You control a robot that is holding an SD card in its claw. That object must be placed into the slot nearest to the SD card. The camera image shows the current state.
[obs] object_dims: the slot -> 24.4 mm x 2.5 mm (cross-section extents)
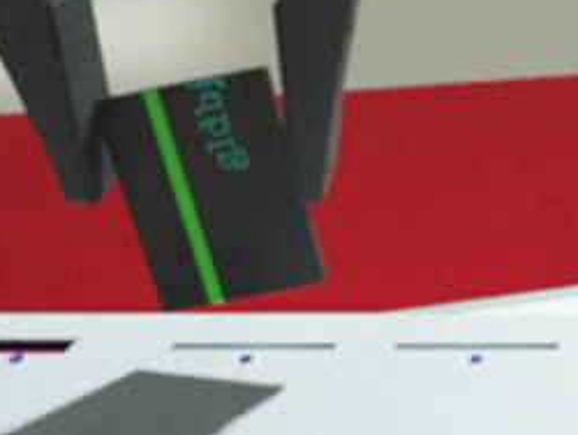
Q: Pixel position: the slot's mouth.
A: (253, 346)
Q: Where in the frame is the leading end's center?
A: (245, 296)
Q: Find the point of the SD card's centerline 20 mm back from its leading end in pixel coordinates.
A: (205, 166)
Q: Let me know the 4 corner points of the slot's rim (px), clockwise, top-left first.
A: (173, 342), (337, 342), (334, 350), (167, 350)
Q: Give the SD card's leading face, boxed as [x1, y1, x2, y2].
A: [163, 277, 328, 314]
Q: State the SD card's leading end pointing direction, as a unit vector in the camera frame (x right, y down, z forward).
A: [0.20, 0.94, 0.29]
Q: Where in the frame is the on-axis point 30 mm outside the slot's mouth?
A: (237, 151)
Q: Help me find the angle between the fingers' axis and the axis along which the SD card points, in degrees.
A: 14
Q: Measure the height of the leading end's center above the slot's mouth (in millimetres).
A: 8.8
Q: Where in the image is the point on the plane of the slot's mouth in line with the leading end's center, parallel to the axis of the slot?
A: (250, 350)
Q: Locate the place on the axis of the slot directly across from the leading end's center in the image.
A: (248, 292)
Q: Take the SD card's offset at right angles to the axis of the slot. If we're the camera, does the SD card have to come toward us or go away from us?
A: away from us
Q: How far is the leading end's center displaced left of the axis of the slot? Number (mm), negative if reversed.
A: 0.5
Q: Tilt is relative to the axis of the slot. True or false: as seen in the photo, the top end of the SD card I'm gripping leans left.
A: True
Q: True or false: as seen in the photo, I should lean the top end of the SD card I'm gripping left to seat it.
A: False
